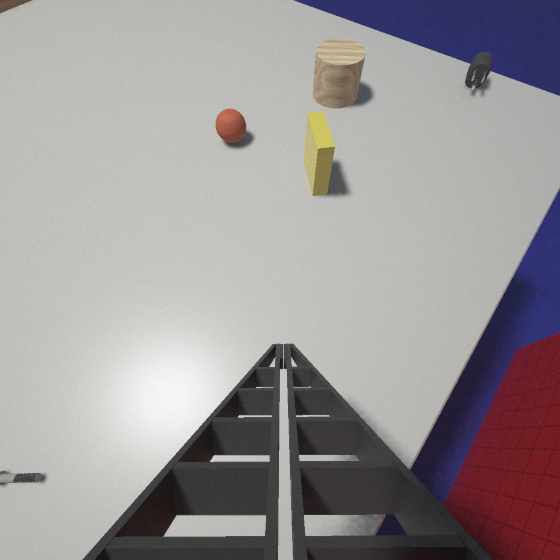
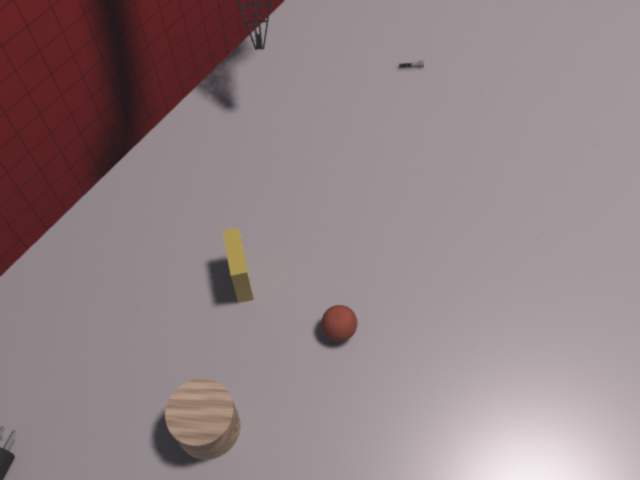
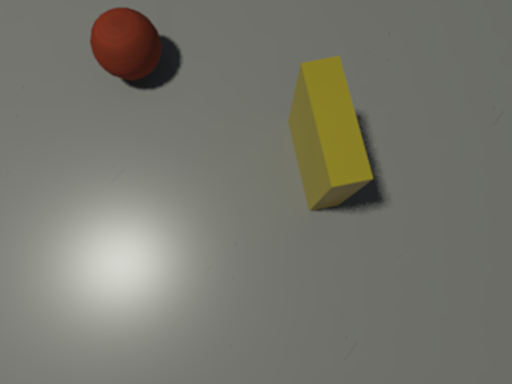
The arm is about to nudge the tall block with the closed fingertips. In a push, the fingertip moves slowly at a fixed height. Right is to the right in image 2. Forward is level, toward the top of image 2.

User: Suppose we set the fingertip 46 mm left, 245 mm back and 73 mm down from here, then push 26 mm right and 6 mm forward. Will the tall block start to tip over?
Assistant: Yes

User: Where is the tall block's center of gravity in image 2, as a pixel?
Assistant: (238, 265)
